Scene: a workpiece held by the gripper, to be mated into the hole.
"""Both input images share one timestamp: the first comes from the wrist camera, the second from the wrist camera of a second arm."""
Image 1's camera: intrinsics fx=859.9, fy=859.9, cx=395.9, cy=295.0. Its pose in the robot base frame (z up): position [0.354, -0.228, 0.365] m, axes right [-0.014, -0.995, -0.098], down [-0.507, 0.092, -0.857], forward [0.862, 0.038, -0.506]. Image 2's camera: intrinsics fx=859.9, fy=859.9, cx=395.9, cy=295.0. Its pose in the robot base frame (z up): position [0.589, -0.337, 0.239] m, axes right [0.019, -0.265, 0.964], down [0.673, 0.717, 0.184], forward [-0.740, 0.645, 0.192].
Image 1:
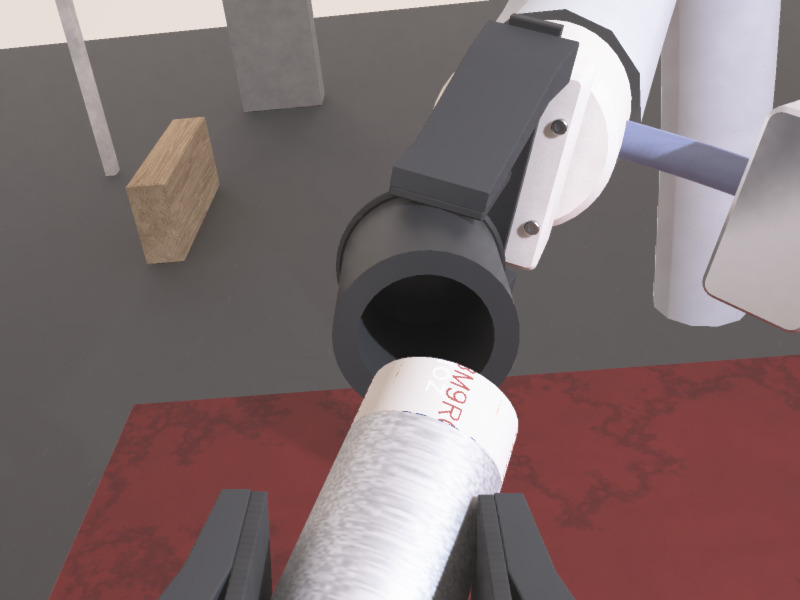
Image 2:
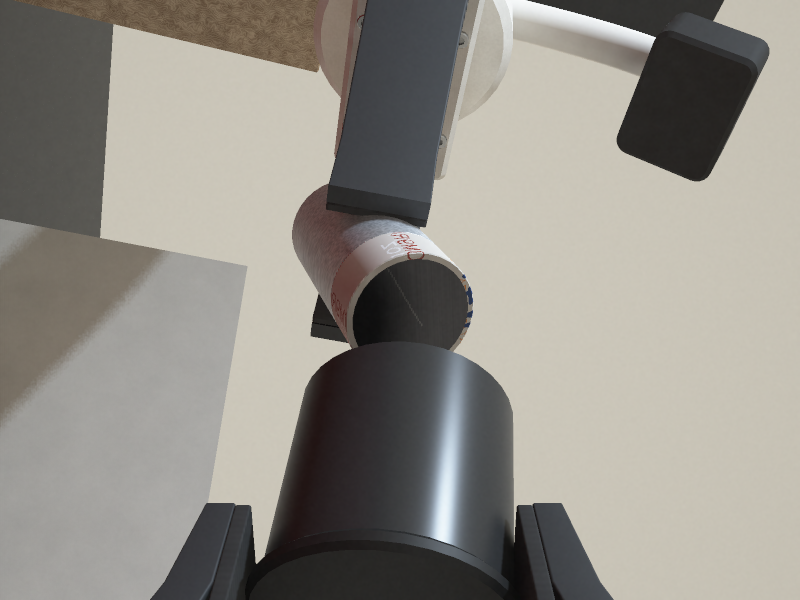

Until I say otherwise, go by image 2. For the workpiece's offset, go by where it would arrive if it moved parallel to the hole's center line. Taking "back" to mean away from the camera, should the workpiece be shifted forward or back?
back
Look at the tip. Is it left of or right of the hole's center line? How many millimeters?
Left, 1 mm
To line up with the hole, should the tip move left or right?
Right
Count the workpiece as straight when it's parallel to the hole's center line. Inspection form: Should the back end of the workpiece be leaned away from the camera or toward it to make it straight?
The back end should be leaned 18° toward the camera.
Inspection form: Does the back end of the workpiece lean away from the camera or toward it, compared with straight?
The back end leans 18° away from the camera.
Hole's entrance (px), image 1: [425, 338]
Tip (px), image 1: [443, 408]
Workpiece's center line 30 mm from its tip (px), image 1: [384, 563]
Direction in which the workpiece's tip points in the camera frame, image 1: [0.32, -0.67, 0.67]
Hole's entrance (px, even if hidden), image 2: [406, 418]
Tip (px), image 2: [411, 316]
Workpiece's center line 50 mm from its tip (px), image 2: [344, 231]
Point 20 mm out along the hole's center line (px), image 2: [416, 339]
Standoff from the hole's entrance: 24 mm
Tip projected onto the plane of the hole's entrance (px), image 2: [399, 408]
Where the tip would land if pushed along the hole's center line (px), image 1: [437, 345]
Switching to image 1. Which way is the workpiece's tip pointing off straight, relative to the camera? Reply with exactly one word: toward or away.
toward
